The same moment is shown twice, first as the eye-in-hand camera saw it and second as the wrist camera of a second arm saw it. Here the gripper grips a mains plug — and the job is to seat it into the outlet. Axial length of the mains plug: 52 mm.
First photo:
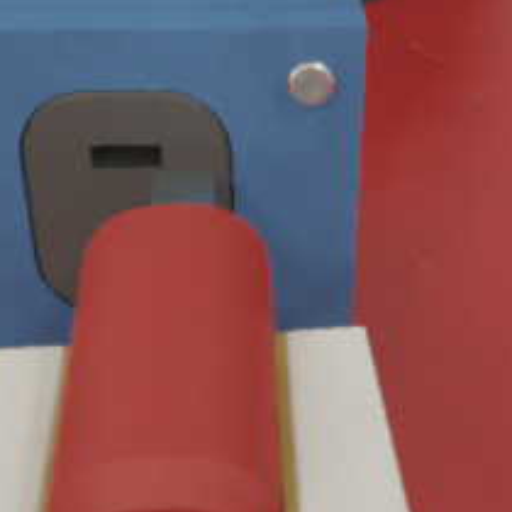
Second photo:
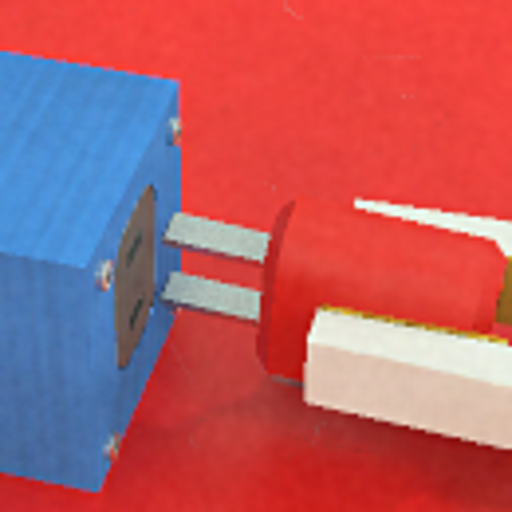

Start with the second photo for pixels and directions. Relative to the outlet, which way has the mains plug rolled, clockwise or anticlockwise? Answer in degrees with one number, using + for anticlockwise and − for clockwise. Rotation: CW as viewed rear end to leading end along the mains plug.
+3.0

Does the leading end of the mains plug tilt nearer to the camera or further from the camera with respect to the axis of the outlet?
nearer

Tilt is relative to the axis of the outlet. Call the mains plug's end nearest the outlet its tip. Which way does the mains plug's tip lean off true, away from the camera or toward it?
Toward

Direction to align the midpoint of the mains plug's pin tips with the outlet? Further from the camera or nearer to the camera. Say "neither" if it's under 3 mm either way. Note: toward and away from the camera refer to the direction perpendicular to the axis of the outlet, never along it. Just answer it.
nearer

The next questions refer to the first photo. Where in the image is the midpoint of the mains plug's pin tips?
(191, 225)

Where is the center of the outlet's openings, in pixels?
(131, 209)

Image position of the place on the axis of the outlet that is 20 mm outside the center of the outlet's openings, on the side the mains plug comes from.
(119, 317)

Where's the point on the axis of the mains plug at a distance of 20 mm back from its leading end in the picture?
(186, 347)

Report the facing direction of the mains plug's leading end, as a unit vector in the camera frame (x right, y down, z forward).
[-0.04, -0.68, 0.73]

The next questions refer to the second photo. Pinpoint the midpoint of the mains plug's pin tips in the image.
(165, 257)

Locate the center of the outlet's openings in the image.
(136, 278)

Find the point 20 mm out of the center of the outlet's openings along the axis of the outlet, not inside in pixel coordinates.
(260, 302)

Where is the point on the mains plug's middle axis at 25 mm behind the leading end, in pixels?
(319, 294)

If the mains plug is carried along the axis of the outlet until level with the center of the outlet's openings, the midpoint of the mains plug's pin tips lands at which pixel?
(148, 254)

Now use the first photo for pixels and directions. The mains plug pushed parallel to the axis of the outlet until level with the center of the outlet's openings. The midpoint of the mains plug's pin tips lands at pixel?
(191, 211)
